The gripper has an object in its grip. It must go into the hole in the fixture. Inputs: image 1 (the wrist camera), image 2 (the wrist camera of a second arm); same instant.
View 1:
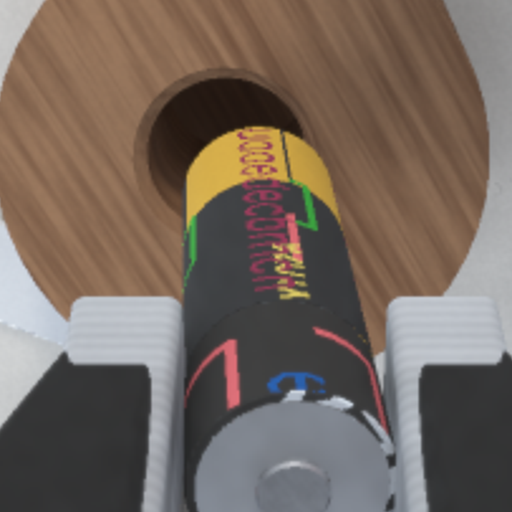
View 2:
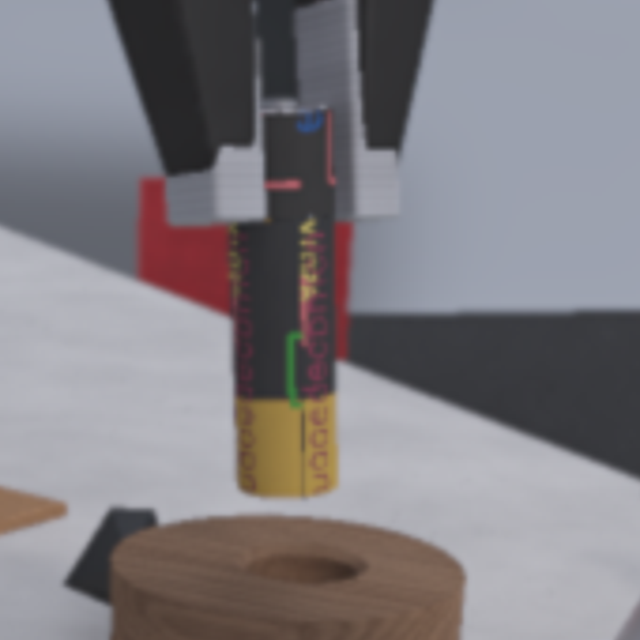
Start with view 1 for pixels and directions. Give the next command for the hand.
Swing the object's tail end 4° left and 2° towards the camera, pivoting on its tip. Shift the object 4.3 mm left. Then push it straight in.
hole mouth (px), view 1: (226, 160)
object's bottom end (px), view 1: (257, 198)
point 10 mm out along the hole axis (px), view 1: (223, 185)
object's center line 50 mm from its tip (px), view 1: (282, 400)
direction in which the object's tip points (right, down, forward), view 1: [-0.06, -0.49, 0.87]
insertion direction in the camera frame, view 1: [0.00, -0.45, 0.89]
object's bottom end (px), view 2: (287, 487)
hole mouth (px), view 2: (302, 562)
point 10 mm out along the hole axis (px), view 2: (305, 509)
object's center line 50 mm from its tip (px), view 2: (280, 201)
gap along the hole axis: 14.7 mm
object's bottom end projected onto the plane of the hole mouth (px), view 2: (283, 565)
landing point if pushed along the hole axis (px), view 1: (259, 161)
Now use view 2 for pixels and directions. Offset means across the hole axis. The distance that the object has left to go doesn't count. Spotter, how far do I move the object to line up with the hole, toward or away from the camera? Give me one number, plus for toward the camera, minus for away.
-2.6 mm
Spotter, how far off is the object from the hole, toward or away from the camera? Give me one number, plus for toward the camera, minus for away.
+2.6 mm
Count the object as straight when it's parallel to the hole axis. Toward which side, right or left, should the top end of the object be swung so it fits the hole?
right
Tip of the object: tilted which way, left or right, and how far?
4° to the right
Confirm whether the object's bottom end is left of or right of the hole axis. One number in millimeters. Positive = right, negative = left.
-3.4
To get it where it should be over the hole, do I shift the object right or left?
right
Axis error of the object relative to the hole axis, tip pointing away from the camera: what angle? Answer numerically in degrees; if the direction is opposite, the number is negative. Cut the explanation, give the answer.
0
